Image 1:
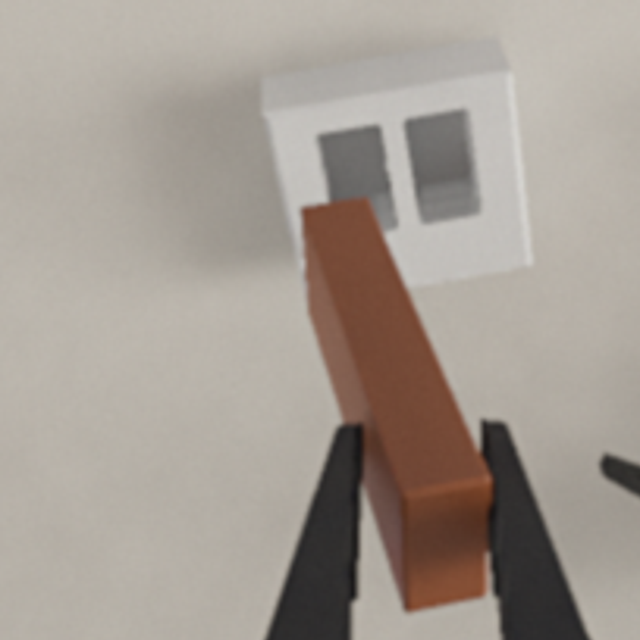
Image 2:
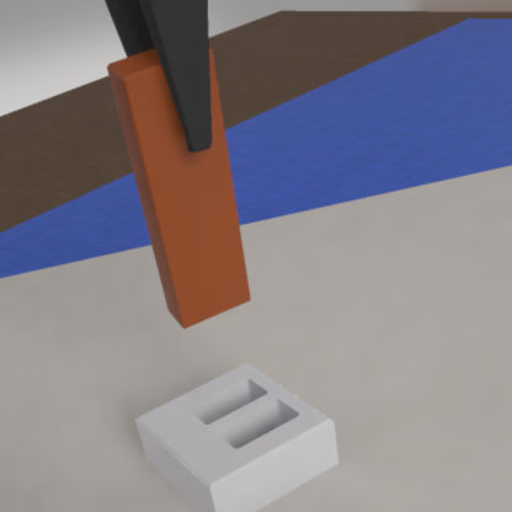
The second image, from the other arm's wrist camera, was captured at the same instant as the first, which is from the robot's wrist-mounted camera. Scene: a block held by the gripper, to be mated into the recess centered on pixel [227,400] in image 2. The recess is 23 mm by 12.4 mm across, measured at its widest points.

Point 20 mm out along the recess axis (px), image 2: (215, 344)
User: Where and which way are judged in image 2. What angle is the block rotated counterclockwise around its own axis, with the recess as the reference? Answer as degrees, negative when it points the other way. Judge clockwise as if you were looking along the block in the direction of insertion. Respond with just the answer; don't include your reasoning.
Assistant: -7.0
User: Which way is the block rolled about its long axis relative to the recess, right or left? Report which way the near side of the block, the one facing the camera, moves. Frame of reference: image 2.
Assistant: Left
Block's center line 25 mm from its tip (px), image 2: (194, 229)
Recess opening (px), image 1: (357, 183)
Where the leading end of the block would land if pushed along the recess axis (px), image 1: (326, 173)
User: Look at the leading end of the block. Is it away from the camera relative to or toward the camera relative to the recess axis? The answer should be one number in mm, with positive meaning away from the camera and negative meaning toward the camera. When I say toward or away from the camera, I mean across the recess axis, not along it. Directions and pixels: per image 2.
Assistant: 6.2
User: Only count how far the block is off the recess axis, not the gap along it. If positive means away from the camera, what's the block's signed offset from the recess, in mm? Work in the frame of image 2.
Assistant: +6.2 mm
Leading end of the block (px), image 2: (209, 306)
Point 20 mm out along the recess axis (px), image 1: (366, 238)
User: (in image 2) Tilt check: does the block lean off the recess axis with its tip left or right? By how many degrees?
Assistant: Left, 0.4°
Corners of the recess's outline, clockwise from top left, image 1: (313, 134), (381, 122), (399, 229), (335, 241)
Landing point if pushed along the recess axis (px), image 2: (227, 389)
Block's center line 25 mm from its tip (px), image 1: (370, 344)
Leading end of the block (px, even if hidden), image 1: (336, 255)
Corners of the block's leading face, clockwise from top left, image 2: (171, 311), (233, 285), (248, 301), (185, 328)
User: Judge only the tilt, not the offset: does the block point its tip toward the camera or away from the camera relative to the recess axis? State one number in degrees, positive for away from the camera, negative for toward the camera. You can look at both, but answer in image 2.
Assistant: 8.2
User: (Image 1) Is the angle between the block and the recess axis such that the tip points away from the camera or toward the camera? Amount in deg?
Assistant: Toward, 2.9°
